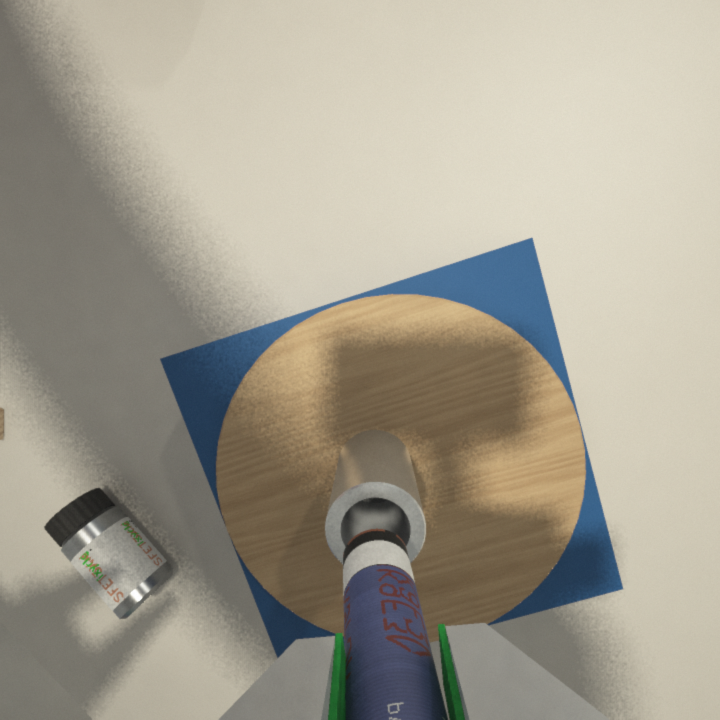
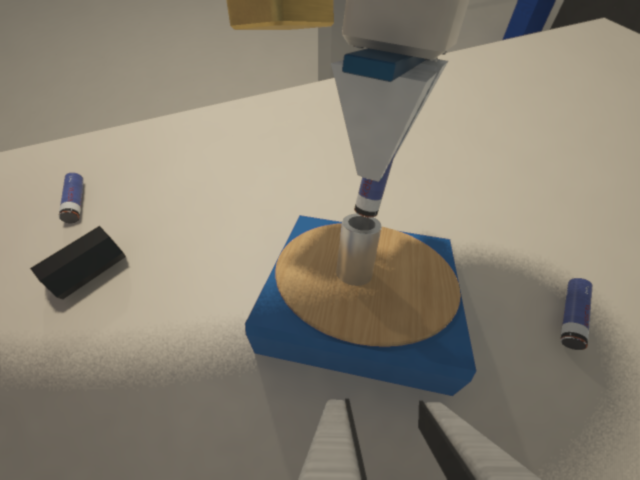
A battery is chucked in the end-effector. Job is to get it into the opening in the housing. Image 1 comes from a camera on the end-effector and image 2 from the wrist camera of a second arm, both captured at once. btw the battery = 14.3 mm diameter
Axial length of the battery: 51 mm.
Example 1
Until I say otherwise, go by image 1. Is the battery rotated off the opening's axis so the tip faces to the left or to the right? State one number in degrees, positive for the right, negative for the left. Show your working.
Tip at (375, 556)
30 mm back along its center line: (392, 689)
If it were straight, that would be at (376, 677)
The difference has a component of 15.7 px to the right
At about 6.64 px/mm, that's 15.7 / 6.64 = 2.4 mm
Its rear end leans asin(2.4 / 30) = 5° that way, so its tip points to the left
Final answer: -5
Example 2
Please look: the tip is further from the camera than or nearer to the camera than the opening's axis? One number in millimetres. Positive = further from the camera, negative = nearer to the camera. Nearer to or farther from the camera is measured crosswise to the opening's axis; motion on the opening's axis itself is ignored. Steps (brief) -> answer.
Image 1: tip at (375, 556), opening at (375, 530)
Image 2: tip at (365, 212), opening at (361, 223)
Let g be the gap along the axis, d the offset away from image 1's camera, and s the offset to the right in image 1
s ≈ -0.1 mm
In image 1 it looks 5.3 mm out along the axis: 0.51 g + 0.86 d = 5.3
In image 2 it looks 6.7 mm out along the axis: 0.86 g - 0.16 d + 0.49 s = 6.7
Solving: g = 8.1 mm, d = 1.4 mm
Final answer: +1.4
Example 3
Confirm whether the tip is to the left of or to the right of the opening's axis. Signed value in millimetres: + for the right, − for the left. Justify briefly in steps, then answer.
Tip at (375, 556), opening at (375, 530)
Gap along the axis ≈ 8.2 mm
Pushed straight in, it lands at (375, 535)
Its miss has a component of 0.6 px to the left
Scale that way ≈ 4.18 px/mm
Offset = 0.6 / 4.18 = 0.1 mm
Final answer: -0.1
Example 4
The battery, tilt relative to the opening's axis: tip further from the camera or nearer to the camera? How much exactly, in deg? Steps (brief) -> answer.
If it were straight, the battery would be seen about 33° from end-on
It's seen about 38° from end-on
Its rear end leans 38 - 33 = 5° further from the camera, so its tip points nearer to the camera
Final answer: 5° nearer
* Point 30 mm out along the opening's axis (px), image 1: (376, 627)
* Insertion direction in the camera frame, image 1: [0.02, -0.15, 0.99]
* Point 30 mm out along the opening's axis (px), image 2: (369, 177)
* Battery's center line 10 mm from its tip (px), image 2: (369, 196)
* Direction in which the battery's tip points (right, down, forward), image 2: [-0.17, 0.83, 0.53]
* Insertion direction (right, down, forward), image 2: [-0.06, 0.82, 0.56]
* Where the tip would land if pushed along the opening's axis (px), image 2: (363, 223)
